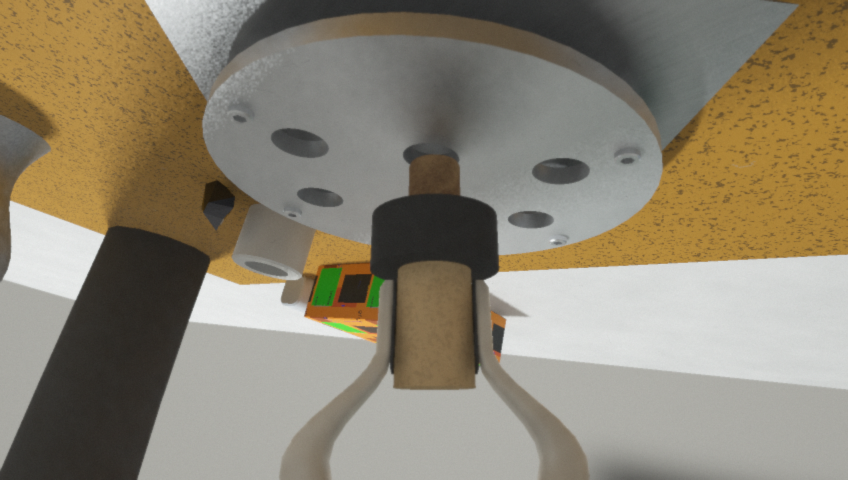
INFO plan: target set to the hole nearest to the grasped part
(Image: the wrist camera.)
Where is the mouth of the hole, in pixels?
[430, 157]
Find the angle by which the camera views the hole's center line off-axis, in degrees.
61
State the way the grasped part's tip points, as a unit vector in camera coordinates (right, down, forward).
[0.00, -0.94, 0.33]
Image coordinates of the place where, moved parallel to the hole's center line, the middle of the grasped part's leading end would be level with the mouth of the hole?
[435, 155]
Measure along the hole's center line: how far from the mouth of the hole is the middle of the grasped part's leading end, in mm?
3 mm
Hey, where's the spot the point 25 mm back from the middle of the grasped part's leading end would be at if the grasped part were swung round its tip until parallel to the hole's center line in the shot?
[425, 255]
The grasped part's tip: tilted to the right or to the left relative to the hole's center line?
Left
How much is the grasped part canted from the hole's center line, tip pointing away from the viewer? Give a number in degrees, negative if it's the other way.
-1
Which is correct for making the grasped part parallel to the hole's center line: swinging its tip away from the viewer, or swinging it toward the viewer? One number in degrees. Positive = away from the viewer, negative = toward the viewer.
1
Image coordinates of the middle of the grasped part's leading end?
[434, 165]
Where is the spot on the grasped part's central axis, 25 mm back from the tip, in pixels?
[434, 256]
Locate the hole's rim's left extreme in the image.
[402, 154]
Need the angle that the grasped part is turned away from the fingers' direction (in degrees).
14
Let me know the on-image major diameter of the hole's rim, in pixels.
57
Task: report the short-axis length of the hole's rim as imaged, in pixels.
27
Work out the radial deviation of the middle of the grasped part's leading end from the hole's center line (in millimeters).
2
